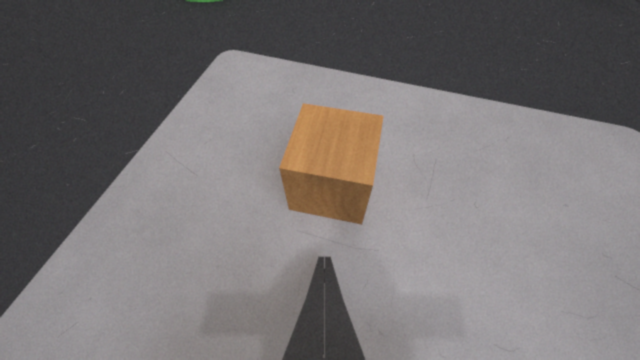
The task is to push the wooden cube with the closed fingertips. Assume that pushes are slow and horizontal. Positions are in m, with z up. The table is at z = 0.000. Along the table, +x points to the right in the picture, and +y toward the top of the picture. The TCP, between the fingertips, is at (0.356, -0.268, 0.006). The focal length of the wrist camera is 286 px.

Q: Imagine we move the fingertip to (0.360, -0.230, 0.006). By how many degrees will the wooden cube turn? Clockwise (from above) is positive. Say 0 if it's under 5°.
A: 0
